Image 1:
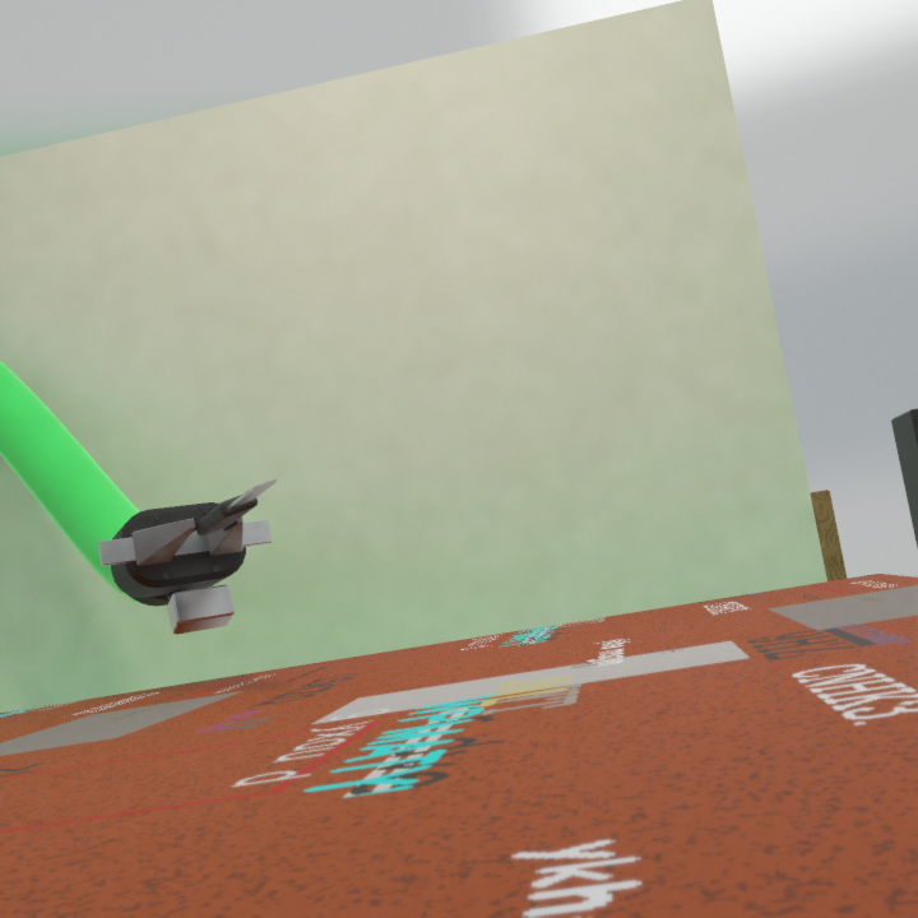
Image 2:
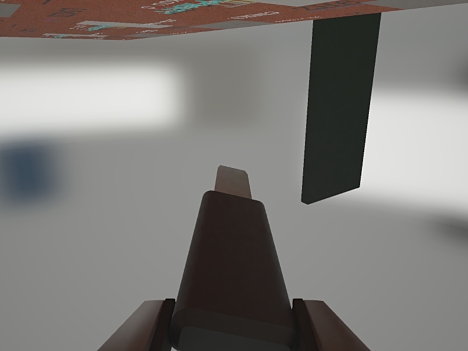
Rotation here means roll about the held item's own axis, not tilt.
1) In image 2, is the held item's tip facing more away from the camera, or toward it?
away
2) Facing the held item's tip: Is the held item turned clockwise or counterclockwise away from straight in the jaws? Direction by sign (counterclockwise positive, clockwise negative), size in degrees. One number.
13.4
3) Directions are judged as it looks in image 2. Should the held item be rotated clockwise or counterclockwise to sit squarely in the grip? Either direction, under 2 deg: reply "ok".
counterclockwise
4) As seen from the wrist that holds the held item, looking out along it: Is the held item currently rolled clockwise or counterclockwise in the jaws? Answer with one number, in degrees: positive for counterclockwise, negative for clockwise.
-13.4
